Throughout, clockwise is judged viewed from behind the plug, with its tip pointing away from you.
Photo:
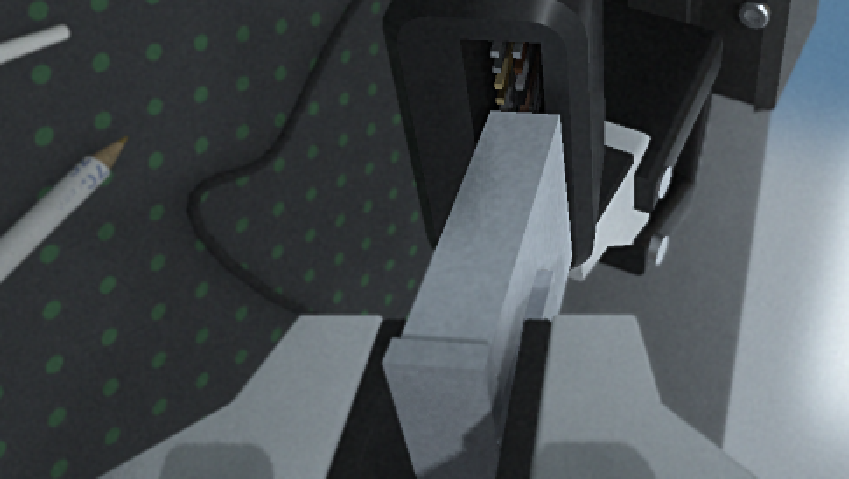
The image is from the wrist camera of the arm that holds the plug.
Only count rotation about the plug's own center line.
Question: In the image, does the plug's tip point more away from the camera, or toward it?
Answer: away
